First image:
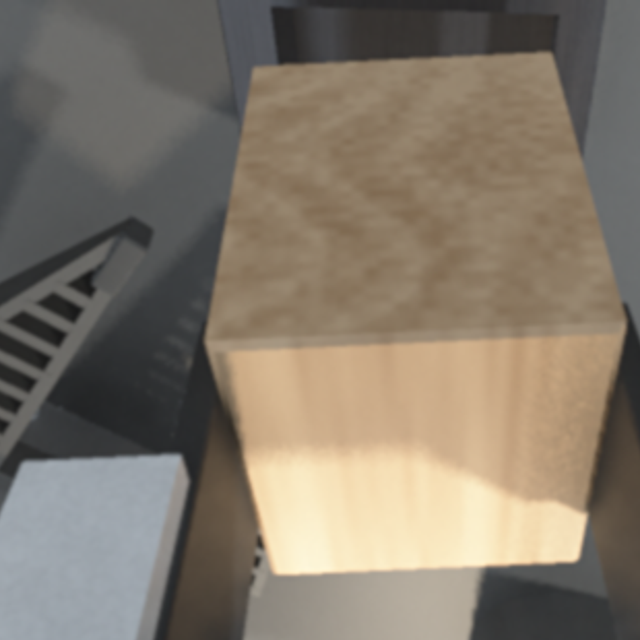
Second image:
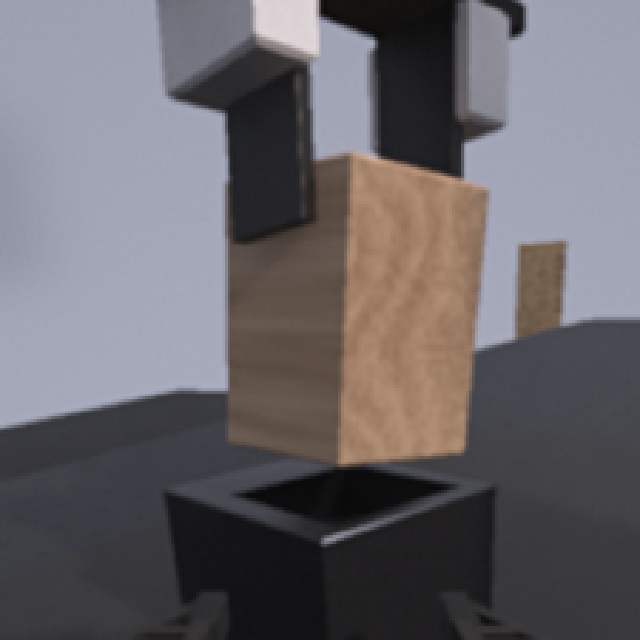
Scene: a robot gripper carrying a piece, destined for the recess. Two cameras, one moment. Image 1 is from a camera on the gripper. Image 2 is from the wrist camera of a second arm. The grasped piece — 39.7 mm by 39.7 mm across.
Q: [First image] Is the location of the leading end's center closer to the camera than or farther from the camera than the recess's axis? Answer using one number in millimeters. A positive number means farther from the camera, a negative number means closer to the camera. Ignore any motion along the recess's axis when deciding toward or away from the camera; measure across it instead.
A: 1.3
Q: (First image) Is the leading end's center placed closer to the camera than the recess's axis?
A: no
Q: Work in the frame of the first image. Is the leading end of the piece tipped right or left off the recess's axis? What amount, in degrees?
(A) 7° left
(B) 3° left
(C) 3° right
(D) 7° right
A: A
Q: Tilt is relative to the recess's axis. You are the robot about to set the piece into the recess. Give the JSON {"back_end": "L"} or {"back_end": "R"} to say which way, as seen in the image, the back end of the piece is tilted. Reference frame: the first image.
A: {"back_end": "R"}
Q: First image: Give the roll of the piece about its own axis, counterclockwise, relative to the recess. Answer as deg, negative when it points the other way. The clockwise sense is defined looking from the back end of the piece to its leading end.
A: 1
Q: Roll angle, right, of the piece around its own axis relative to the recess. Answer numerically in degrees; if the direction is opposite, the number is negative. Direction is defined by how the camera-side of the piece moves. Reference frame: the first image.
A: -1
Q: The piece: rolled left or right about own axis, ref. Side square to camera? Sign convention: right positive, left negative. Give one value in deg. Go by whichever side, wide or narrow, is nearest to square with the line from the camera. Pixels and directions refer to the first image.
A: 0
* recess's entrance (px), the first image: (414, 147)
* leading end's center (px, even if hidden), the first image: (407, 190)
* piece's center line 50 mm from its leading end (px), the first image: (419, 434)
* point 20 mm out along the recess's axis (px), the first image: (401, 220)
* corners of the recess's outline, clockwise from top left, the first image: (269, 6), (559, 14), (531, 260), (302, 249)
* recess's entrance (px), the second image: (343, 490)
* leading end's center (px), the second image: (344, 449)
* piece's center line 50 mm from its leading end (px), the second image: (355, 213)
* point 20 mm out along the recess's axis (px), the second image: (339, 407)
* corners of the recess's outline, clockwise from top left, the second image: (228, 495), (350, 463), (462, 486), (334, 527)
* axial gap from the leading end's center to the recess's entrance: 10.2 mm
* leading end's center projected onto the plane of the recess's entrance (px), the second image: (347, 491)
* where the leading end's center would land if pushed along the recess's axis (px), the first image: (414, 154)
